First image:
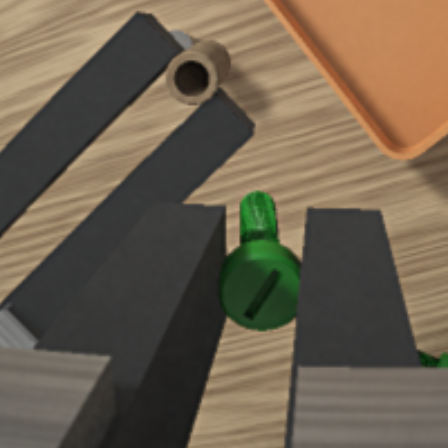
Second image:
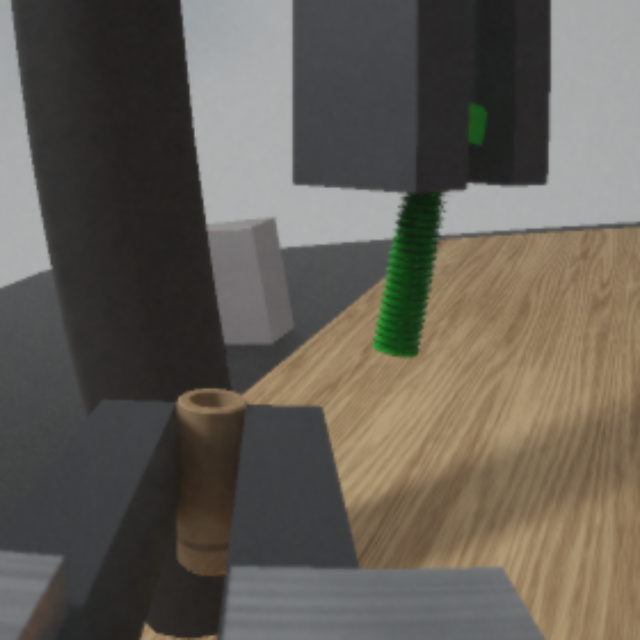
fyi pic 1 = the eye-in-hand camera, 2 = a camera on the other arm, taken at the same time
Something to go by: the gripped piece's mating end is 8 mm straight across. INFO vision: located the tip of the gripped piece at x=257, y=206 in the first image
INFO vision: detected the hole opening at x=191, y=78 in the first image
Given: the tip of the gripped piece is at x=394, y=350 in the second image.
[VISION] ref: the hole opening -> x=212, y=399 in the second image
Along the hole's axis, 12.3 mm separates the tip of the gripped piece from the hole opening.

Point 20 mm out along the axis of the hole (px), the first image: x=178, y=91
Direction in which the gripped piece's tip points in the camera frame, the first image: [-0.12, -0.27, 0.96]
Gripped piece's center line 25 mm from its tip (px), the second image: x=423, y=199
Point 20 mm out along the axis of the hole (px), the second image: x=216, y=287
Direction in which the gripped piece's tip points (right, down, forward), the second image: [-0.15, 0.96, 0.23]
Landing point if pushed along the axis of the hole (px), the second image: x=387, y=421
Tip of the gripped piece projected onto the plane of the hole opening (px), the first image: x=260, y=191
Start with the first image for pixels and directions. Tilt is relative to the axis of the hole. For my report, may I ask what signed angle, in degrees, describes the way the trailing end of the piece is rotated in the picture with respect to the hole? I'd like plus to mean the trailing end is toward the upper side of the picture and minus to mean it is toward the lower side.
-4°
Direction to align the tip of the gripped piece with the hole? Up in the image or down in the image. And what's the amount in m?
Up, 0.027 m
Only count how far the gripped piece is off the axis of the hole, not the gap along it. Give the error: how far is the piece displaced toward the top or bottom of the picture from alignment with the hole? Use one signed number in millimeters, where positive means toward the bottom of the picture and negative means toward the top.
+27 mm
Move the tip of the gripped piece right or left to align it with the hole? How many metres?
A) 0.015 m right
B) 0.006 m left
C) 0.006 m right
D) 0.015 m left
D
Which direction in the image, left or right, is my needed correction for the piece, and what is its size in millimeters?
Left, 15 mm
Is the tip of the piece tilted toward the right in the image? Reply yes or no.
no
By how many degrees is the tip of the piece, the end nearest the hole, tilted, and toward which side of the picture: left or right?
4° to the left
